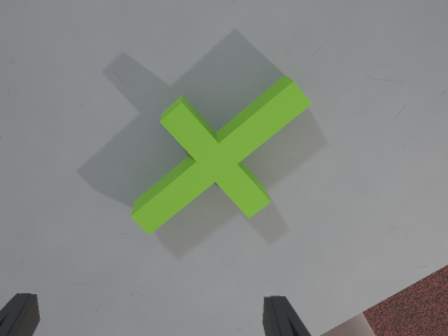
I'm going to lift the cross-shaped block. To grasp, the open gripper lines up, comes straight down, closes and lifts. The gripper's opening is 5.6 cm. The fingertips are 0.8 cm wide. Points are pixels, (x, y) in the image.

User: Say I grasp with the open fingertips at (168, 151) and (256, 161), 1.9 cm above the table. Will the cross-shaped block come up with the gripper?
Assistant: Yes.
